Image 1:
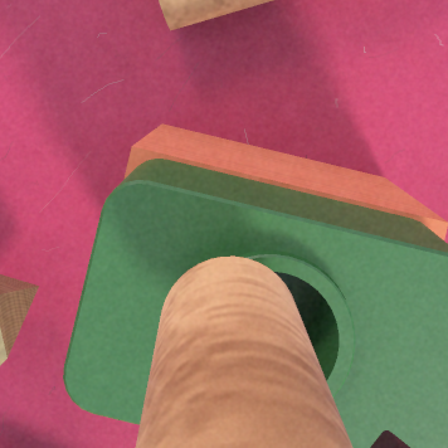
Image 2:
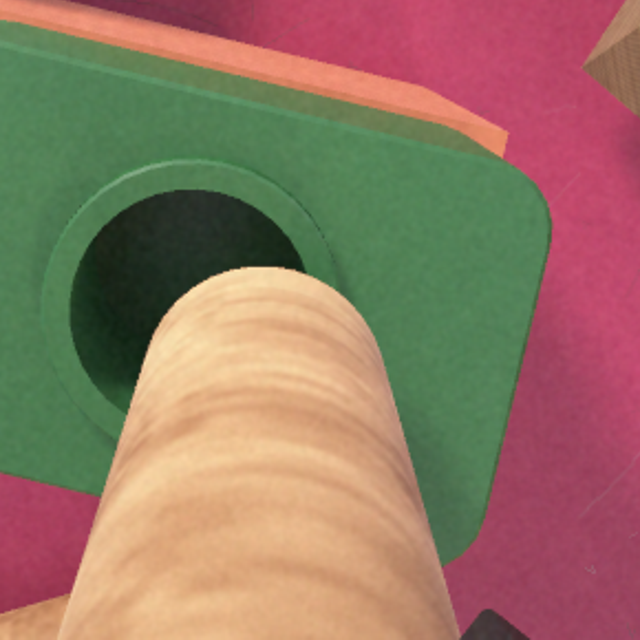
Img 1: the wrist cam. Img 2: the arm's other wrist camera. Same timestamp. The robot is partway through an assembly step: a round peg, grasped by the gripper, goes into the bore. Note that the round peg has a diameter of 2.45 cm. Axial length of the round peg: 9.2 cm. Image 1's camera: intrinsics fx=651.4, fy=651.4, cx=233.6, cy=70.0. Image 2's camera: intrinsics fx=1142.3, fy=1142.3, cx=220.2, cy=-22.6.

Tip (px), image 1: (229, 325)
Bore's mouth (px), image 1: (269, 341)
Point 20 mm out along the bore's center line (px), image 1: (276, 394)
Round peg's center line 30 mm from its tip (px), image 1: (237, 412)
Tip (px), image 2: (263, 387)
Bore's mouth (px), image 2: (191, 311)
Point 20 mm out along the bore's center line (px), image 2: (185, 376)
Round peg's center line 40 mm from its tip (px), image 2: (260, 615)
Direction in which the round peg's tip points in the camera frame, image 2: [0.04, -0.01, 1.00]
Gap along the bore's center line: 7 mm
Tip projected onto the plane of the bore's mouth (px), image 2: (261, 363)
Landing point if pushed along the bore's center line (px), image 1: (229, 311)

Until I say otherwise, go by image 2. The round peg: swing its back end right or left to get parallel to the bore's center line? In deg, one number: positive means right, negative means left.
2

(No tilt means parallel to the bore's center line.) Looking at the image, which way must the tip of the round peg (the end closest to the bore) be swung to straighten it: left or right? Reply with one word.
left

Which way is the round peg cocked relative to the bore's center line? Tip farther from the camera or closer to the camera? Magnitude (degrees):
Closer, 1°

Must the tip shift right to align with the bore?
No

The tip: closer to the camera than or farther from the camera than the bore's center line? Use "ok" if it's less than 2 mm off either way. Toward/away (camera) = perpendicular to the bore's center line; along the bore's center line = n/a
Farther

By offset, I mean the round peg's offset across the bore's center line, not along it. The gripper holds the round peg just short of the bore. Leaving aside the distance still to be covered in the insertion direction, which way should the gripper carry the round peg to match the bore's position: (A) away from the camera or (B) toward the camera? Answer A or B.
B

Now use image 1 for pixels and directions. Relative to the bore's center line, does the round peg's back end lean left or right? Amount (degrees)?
Right, 3°

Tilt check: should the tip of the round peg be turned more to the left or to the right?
right
